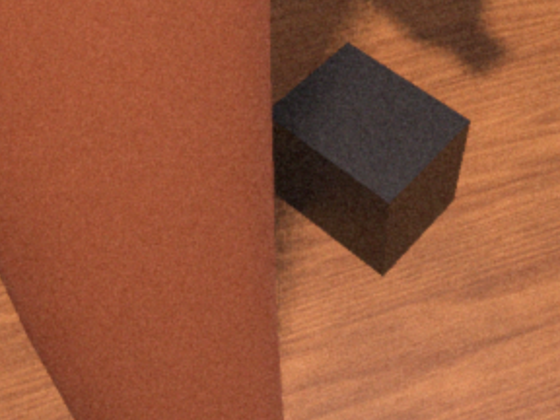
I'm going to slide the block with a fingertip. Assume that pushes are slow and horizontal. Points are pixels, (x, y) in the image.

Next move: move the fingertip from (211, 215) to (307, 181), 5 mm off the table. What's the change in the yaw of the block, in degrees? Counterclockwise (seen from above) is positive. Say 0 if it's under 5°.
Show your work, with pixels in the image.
In the image, it goes mostly right.
The center of mass is at (365, 160). Projected to the push's height, it's at (364, 192).
The push's line passes above the center of mass.
Pushing right, above the center of mass, turns it clockwise.
Answer: -13
